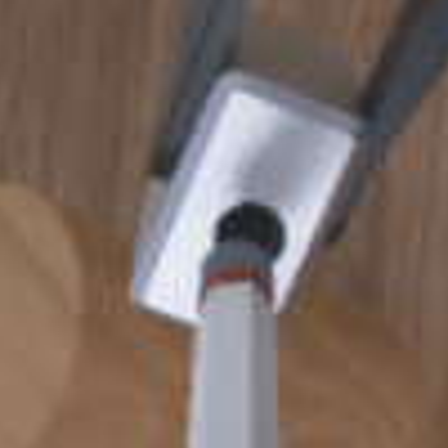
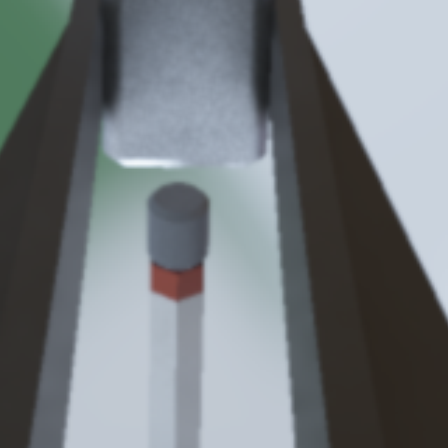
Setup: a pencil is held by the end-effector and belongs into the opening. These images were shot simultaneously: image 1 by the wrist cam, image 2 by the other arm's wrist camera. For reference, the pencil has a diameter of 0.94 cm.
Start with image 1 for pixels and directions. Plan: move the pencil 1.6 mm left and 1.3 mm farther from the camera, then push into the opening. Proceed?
No. That move goes the wrong way. Shift the pencil 1.6 mm right and 1.3 mm farther from the camera. Then slide it straight in.
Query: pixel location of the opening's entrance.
(249, 237)
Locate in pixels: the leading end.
(236, 272)
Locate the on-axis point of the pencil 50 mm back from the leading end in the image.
(233, 439)
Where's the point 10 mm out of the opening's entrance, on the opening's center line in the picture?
(249, 263)
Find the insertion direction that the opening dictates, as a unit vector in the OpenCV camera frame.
[0.00, -0.36, 0.93]
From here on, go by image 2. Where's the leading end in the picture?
(178, 197)
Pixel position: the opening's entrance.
(194, 93)
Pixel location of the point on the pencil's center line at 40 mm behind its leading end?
(175, 413)
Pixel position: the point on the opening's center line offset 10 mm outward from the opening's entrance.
(192, 153)
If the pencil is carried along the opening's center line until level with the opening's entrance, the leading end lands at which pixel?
(180, 95)
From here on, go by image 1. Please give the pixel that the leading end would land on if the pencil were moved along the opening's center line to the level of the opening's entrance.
(237, 228)
